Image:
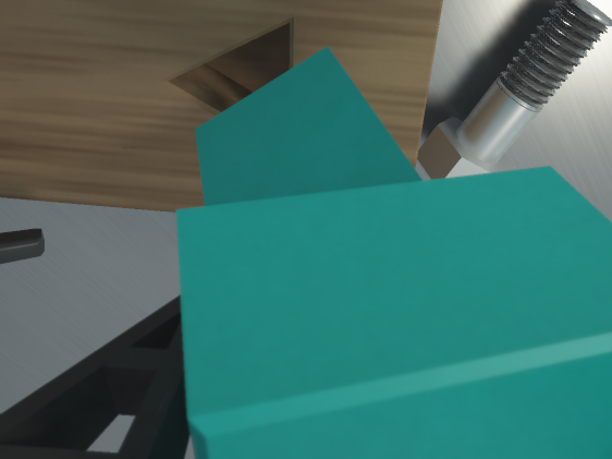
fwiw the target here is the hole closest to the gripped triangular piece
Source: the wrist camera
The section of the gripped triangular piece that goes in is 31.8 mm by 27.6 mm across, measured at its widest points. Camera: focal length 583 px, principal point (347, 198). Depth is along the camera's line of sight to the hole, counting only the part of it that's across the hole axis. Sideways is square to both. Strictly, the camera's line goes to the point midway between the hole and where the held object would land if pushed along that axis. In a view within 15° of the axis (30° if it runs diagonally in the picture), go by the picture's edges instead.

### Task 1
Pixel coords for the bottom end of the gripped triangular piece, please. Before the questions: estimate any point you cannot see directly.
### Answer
(282, 119)
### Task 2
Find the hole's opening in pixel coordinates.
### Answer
(247, 89)
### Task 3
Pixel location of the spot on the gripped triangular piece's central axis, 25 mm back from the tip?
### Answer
(307, 179)
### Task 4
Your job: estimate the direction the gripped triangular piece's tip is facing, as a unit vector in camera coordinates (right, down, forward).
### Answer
[-0.27, -0.54, 0.80]
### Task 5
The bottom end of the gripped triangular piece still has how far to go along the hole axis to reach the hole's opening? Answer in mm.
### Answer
11.7 mm
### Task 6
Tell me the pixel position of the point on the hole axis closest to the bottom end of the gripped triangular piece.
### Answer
(237, 113)
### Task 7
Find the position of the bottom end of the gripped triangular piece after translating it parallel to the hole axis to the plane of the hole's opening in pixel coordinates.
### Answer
(289, 95)
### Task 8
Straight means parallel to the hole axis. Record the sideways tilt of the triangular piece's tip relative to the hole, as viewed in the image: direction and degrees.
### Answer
Left, 16.3°
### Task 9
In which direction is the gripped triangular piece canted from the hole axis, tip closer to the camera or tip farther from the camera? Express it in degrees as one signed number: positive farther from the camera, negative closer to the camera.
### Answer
+8.3
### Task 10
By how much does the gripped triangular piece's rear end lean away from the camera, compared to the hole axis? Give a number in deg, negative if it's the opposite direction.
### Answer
-8.3
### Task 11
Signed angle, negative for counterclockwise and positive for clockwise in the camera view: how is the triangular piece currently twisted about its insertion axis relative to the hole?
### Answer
-1.5°
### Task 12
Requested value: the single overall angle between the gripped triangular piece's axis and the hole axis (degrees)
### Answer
18.3
